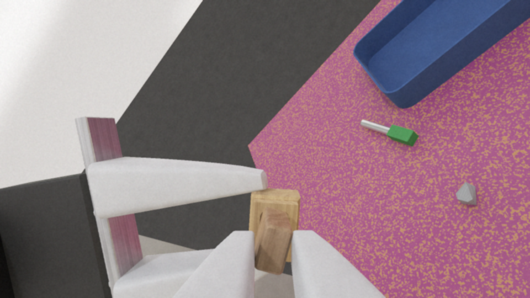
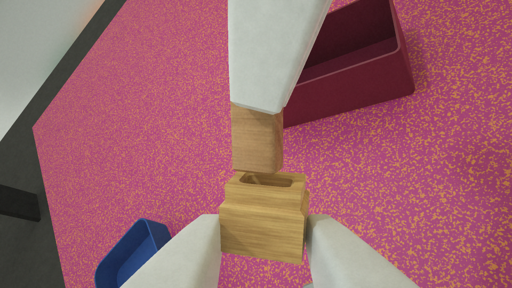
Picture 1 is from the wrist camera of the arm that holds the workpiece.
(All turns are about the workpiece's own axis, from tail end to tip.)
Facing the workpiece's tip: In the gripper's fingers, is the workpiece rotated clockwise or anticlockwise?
Anticlockwise
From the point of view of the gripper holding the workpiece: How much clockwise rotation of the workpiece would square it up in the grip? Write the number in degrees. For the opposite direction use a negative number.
-16
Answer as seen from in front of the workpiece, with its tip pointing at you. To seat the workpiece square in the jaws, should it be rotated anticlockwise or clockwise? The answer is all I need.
Clockwise
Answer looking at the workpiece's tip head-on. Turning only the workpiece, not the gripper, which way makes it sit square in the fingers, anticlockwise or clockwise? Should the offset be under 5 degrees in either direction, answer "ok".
Clockwise
